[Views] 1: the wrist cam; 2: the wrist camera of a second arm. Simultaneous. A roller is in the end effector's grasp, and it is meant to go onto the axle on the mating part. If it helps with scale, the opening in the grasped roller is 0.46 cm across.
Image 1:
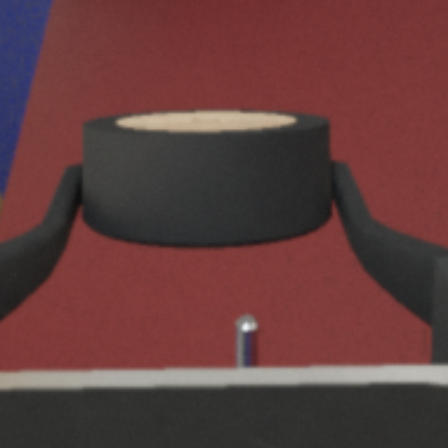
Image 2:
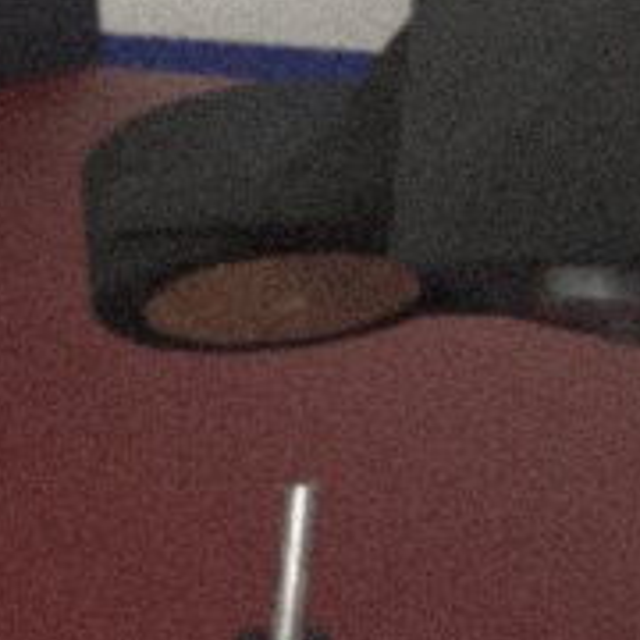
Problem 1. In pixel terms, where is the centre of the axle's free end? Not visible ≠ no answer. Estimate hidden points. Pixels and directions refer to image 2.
(302, 481)

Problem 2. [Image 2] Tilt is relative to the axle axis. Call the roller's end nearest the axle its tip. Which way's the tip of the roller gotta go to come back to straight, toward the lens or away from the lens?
Away

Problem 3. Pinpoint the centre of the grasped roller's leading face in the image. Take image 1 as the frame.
(207, 216)

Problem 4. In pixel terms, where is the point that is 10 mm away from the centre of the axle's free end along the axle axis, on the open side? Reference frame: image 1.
(246, 255)

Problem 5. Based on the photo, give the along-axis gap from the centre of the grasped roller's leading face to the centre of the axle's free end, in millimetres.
16.1 mm

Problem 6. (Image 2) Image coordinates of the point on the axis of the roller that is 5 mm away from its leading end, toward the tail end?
(278, 253)

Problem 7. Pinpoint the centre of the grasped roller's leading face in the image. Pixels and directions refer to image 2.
(284, 303)

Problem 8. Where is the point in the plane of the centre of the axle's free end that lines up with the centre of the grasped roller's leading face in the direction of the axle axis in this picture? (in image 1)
(208, 320)

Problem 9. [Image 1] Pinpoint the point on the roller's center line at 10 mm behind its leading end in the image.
(206, 144)

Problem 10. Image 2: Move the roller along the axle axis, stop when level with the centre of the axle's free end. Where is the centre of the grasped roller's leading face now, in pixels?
(266, 478)

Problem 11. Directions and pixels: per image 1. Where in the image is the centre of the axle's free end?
(247, 319)

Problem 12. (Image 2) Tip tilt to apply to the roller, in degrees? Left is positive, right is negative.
+12°

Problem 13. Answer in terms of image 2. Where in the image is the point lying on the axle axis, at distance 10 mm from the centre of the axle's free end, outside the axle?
(313, 376)

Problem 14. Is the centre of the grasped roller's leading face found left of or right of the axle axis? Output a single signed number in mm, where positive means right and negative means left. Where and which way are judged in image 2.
-3.4

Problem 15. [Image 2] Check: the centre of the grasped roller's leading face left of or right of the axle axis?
Left

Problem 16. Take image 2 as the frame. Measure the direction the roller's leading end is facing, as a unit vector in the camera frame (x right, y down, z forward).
[0.11, 0.95, -0.28]

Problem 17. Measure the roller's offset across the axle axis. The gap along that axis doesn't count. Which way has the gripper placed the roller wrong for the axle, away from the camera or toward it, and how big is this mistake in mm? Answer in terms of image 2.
Toward the camera, 4.5 mm.

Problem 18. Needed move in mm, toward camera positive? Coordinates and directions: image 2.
-4.5 mm
